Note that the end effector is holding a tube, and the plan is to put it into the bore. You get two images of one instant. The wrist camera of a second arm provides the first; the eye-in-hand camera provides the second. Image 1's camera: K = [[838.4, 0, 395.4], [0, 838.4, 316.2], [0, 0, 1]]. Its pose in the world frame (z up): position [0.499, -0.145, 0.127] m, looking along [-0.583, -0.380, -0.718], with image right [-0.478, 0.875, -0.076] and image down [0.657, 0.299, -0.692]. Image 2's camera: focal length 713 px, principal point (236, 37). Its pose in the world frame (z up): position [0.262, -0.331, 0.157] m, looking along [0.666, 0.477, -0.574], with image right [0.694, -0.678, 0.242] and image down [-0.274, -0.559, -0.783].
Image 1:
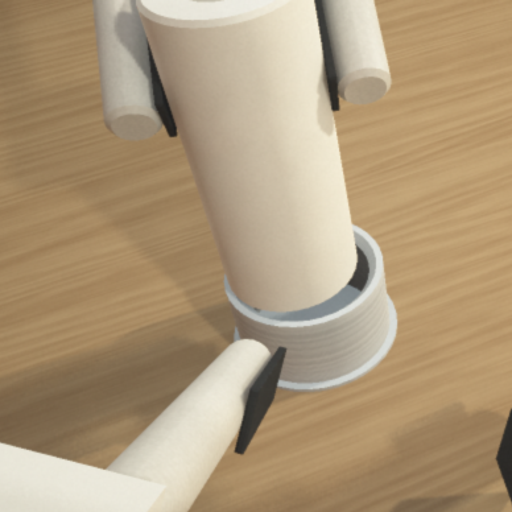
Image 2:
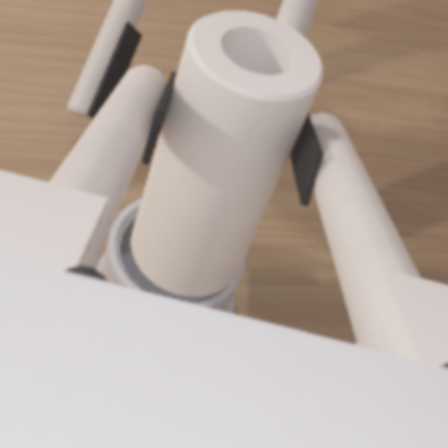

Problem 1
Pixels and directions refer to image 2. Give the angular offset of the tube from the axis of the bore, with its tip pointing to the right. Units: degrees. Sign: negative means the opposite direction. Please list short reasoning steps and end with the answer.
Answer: Tip at (187, 246)
50 mm back along its center line: (230, 126)
If it were straight, that would be at (226, 127)
The difference has a component of 3.0 px to the right
At about 3.86 px/mm, that's 3.0 / 3.86 = 0.8 mm
Its top leans asin(0.8 / 50) = 1° that way, so its tip points to the left
Answer: -1
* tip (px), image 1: (292, 264)
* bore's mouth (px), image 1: (303, 268)
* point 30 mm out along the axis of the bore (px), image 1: (283, 174)
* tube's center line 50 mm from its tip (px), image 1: (250, 95)
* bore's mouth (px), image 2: (178, 247)
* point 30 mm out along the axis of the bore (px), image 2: (199, 180)
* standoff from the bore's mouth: 1.9 mm
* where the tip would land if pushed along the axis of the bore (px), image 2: (186, 250)
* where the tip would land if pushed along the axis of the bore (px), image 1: (293, 269)

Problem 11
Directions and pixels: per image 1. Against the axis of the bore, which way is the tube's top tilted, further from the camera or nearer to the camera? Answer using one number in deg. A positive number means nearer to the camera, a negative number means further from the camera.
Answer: +1

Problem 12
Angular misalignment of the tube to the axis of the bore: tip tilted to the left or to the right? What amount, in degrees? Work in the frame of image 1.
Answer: right, 1 degree
